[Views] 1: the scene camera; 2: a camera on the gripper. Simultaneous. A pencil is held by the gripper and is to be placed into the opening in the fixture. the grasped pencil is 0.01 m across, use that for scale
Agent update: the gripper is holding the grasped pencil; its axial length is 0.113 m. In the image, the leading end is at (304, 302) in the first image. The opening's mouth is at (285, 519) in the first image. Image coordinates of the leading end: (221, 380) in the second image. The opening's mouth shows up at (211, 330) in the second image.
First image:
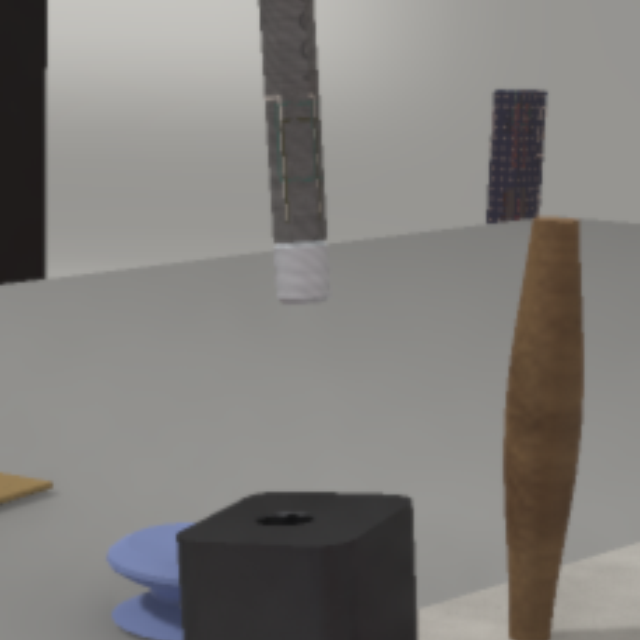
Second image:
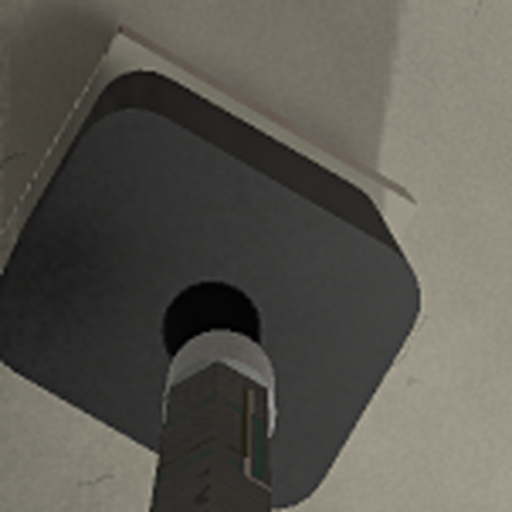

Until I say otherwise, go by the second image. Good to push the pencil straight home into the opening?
No. Tilt the pencil's back end 2.1° to the right, pivoting on its leading end. Shift the pencil 5.5 mm toward the bottom of the picture. Then guide it straight in.
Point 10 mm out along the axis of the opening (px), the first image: (282, 466)
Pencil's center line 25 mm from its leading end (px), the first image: (296, 165)
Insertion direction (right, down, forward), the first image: [0.06, 0.98, 0.19]
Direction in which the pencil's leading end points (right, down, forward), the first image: [0.06, 0.99, 0.15]
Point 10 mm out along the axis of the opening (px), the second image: (213, 353)
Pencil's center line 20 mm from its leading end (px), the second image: (216, 447)
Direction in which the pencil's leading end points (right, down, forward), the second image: [0.04, -0.04, 1.00]
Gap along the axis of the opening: 40.5 mm
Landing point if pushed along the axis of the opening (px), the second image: (214, 283)
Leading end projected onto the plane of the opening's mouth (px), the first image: (314, 517)
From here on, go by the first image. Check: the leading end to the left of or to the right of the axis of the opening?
Right
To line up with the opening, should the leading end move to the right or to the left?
Left
